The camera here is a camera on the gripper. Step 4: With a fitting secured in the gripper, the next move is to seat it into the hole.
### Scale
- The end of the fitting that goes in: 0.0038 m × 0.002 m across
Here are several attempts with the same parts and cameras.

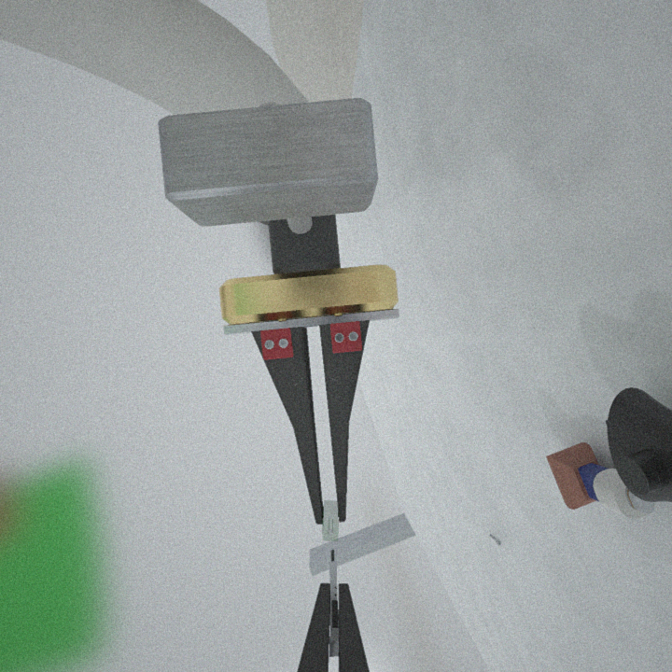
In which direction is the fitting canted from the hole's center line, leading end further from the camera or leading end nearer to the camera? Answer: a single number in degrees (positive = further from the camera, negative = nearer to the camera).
0
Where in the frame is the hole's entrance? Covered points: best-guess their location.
(330, 531)
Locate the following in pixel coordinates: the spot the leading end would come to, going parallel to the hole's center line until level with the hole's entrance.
(332, 535)
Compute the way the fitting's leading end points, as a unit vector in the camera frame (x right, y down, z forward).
[-0.02, 0.01, 1.00]

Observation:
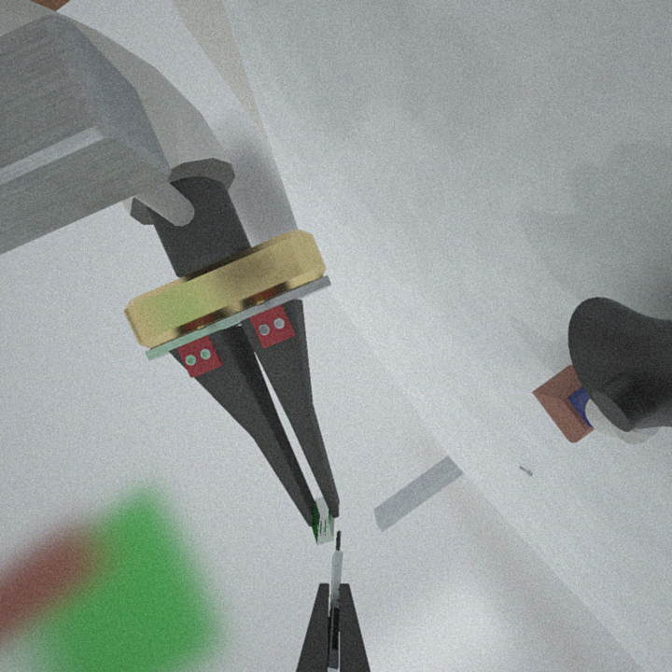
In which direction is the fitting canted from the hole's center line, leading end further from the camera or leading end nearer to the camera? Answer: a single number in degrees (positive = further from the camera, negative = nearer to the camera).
-19
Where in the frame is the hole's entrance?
(322, 533)
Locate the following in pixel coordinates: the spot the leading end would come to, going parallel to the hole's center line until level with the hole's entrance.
(338, 529)
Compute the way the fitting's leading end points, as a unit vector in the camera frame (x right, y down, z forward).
[0.06, -0.39, 0.92]

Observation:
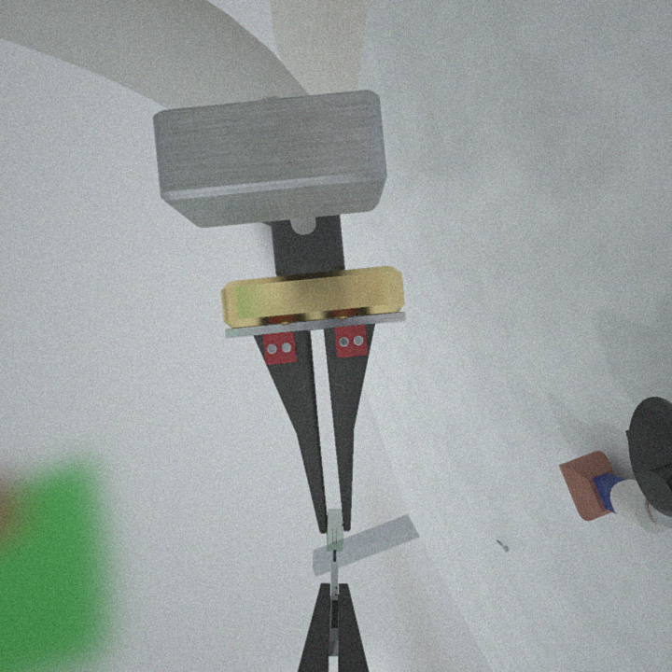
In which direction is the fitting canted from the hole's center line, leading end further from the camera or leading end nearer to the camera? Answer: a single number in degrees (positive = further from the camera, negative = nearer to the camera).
0
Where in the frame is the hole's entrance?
(334, 541)
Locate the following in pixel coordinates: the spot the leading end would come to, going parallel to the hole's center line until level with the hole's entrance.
(334, 541)
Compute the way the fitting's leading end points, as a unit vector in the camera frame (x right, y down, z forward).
[0.00, 0.01, 1.00]

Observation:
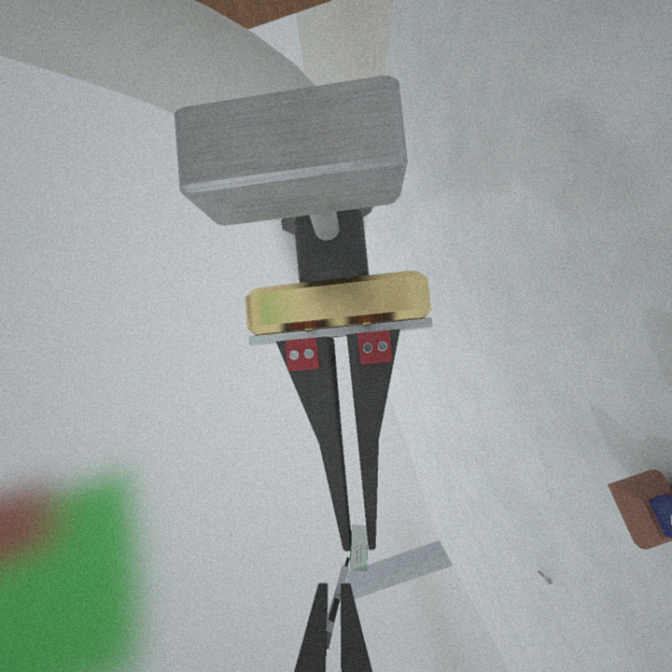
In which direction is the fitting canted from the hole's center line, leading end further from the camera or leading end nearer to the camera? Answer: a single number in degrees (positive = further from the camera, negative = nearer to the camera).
3
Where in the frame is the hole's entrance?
(358, 560)
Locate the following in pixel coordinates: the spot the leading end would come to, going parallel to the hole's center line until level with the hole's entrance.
(347, 559)
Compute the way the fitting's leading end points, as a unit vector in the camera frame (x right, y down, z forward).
[0.18, 0.12, 0.98]

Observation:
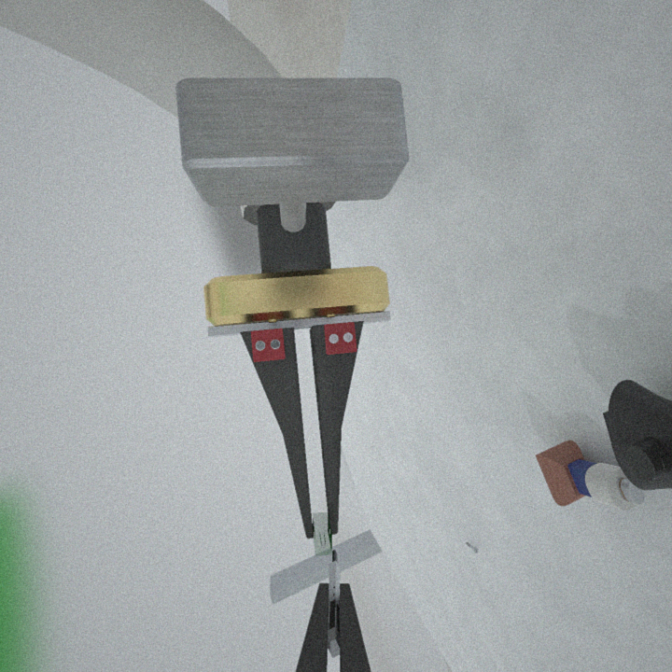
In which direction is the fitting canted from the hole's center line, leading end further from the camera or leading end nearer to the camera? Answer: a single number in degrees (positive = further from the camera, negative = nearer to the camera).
-1
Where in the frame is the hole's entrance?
(323, 544)
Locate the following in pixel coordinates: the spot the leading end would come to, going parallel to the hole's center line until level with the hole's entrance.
(333, 547)
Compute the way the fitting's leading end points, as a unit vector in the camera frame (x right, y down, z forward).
[0.00, 0.01, 1.00]

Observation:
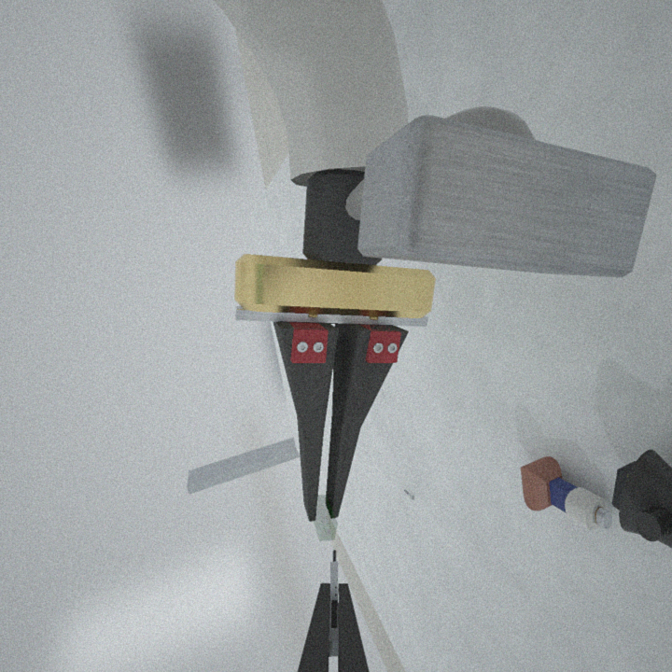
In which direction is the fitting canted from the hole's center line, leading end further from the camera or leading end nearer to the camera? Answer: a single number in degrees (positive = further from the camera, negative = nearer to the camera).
17
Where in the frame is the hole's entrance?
(328, 532)
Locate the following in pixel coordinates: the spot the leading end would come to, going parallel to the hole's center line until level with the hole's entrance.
(326, 530)
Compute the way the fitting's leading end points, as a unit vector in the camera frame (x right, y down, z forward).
[0.00, 0.01, 1.00]

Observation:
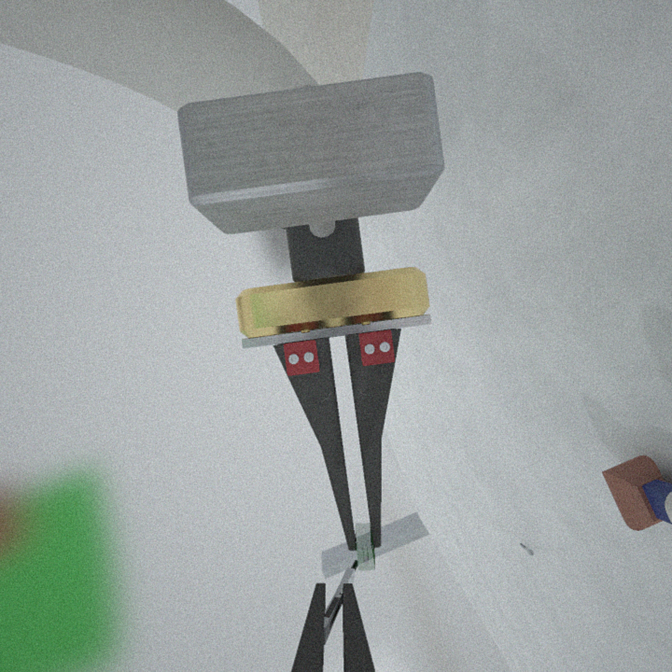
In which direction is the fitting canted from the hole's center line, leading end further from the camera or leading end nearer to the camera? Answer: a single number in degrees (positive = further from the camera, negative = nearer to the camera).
11
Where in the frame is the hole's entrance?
(366, 560)
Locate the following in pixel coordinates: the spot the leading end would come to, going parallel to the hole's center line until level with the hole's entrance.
(356, 561)
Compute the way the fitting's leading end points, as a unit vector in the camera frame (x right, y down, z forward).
[0.29, 0.16, 0.94]

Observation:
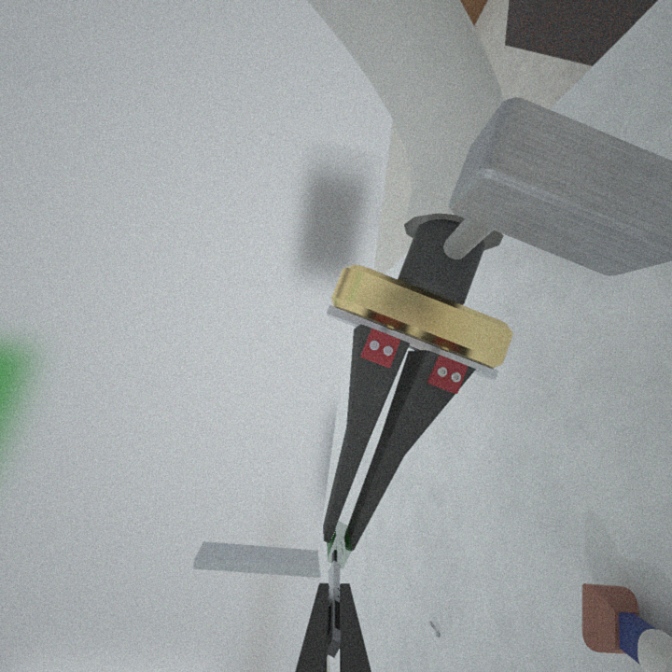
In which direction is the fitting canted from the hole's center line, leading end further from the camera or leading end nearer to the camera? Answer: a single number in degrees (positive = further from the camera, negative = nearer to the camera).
-2
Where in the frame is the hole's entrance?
(340, 555)
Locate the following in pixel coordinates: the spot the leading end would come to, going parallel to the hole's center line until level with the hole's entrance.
(334, 552)
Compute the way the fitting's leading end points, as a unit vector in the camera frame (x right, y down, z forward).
[0.00, 0.01, 1.00]
